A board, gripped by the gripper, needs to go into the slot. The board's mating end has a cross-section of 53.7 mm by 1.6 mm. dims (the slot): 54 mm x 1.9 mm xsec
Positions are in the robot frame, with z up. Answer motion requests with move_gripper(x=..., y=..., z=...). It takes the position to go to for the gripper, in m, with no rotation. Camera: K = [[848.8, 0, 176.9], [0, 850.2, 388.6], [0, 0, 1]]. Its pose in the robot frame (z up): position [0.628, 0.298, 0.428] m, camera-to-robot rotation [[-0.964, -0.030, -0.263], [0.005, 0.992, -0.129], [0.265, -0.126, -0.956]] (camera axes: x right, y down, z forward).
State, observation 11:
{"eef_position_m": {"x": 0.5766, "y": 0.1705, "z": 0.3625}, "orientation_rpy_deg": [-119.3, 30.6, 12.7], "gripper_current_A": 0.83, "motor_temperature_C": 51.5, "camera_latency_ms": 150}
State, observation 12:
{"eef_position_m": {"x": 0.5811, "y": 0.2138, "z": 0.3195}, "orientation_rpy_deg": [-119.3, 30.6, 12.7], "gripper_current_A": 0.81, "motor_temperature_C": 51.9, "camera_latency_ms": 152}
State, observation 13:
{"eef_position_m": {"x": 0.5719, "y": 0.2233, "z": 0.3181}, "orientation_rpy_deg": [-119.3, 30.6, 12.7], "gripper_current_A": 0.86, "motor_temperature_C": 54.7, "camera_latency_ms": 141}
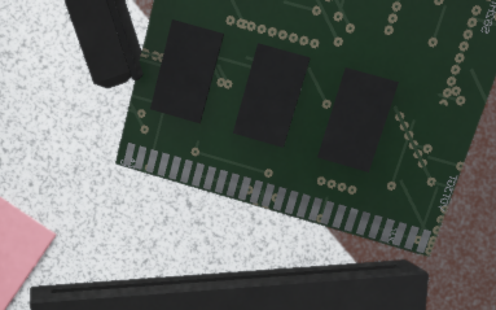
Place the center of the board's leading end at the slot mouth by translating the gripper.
move_gripper(x=0.5812, y=0.2371, z=0.3245)
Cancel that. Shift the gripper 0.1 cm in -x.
move_gripper(x=0.5709, y=0.2233, z=0.3181)
